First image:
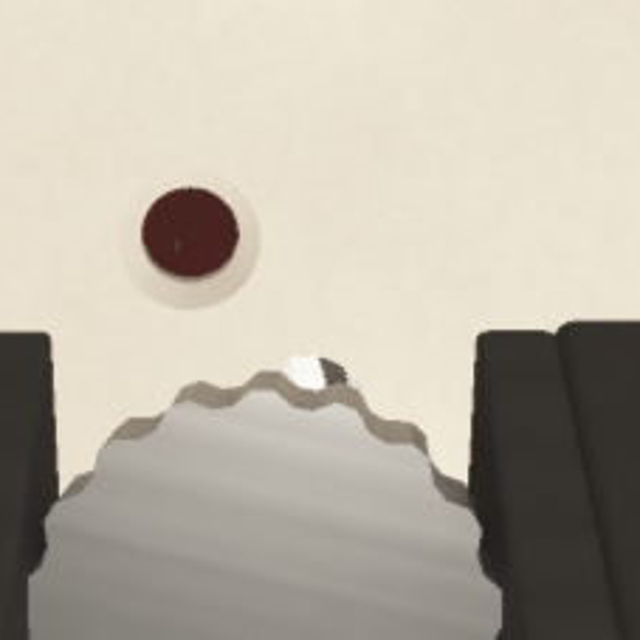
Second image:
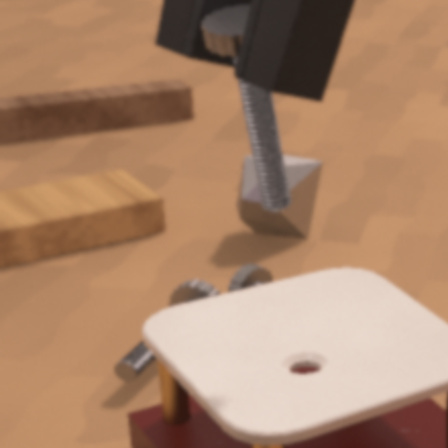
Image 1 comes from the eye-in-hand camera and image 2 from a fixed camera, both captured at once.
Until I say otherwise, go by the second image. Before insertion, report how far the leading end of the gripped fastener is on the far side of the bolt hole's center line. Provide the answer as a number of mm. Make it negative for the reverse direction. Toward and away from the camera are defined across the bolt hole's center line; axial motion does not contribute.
5
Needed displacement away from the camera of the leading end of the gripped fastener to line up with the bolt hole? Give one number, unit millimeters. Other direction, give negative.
-5
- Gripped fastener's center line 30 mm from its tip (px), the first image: (268, 607)
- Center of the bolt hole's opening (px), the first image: (189, 240)
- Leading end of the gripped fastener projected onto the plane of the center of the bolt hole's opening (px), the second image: (283, 351)
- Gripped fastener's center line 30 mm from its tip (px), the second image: (246, 39)
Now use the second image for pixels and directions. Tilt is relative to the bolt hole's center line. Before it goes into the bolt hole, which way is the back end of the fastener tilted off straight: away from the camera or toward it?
The back end is tilted 9° toward the camera.
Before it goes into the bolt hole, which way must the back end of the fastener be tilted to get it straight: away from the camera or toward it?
The back end must be tilted 9° away from the camera.
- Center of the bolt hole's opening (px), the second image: (305, 363)
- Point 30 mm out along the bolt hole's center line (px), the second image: (299, 204)
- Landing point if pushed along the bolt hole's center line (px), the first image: (295, 233)
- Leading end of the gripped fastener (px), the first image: (309, 415)
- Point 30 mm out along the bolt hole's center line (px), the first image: (164, 439)
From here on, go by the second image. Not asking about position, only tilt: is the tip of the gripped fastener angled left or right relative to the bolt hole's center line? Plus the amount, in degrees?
Right, 7°
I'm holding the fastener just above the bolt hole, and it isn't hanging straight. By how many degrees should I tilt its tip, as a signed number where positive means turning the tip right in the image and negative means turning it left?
-7°
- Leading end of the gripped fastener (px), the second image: (277, 204)
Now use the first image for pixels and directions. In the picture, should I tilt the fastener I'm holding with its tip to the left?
Yes
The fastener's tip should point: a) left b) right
a
